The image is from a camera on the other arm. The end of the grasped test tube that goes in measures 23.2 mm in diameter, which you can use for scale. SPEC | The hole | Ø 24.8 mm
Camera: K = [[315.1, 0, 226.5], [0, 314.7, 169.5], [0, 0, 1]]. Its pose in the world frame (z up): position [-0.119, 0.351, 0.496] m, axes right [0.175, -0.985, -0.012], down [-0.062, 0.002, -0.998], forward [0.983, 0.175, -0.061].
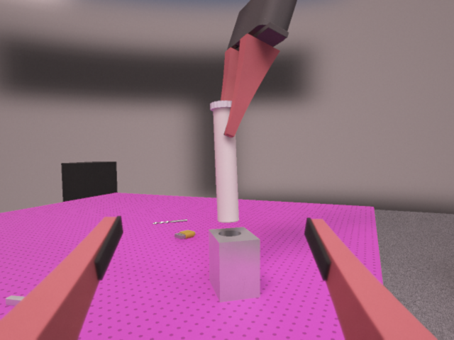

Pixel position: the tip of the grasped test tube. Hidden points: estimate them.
(228, 221)
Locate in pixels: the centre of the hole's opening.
(229, 233)
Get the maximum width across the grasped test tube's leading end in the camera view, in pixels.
19 px
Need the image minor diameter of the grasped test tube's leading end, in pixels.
3 px
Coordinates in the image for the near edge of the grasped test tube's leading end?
(228, 222)
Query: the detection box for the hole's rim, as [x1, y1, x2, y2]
[218, 230, 241, 236]
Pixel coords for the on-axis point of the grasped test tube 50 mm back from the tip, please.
(226, 175)
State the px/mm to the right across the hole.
0.9
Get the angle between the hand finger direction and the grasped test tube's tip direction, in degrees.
20.2°
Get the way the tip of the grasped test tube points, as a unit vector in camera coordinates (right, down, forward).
[0.04, 1.00, 0.00]
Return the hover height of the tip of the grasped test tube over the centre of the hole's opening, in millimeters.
12.5 mm
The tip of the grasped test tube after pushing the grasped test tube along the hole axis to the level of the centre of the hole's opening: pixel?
(228, 232)
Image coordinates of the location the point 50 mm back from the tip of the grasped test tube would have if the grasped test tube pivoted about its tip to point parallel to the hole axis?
(227, 175)
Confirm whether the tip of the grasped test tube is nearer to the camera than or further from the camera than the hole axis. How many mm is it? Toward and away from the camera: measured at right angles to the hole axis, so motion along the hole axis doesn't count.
Unclear from this view: somewhere between 7.0 mm nearer and 11.0 mm further. I'd look again from closer, or from another side.
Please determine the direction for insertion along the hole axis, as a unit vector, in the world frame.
[0.00, 0.00, -1.00]
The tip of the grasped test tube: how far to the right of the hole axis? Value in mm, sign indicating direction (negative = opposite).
-1.4
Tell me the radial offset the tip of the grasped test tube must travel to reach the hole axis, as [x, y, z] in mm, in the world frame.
[-3.8, -2.1, 0.0]
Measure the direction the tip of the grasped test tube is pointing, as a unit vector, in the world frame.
[-0.05, -0.04, -1.00]
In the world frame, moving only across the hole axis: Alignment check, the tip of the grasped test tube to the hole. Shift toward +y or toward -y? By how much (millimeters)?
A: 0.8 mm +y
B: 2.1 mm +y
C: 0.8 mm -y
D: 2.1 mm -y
D
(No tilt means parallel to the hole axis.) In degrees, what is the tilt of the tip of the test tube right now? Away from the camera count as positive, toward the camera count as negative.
-3.4°
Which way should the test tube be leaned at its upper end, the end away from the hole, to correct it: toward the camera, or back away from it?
Toward the camera
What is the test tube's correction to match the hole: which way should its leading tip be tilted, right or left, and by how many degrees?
Left, 1.6 degrees
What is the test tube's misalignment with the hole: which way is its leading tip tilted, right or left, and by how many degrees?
Right, 1.6 degrees
